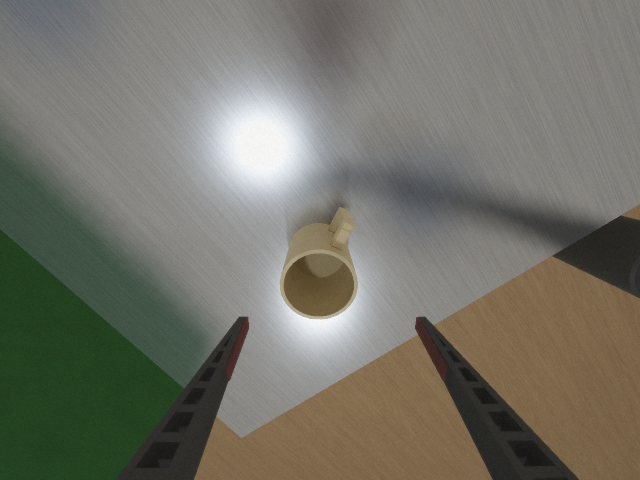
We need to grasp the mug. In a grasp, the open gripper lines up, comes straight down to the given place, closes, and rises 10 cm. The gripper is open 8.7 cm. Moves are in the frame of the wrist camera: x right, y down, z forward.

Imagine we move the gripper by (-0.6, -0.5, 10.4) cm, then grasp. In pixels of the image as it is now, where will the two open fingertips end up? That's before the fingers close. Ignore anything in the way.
(271, 282) and (369, 283)

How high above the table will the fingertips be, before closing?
9.3 cm

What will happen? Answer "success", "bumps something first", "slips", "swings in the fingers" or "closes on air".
closes on air
